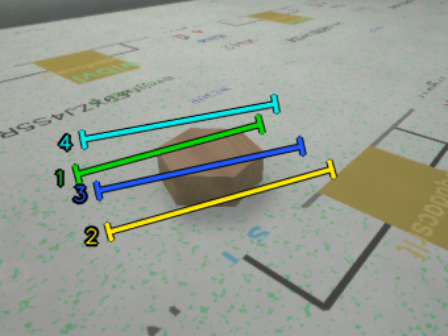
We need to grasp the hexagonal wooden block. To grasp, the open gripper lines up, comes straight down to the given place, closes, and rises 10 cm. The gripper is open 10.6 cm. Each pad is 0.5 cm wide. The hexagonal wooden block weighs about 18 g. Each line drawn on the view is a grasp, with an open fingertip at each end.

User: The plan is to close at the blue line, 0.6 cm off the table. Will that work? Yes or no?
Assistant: Yes
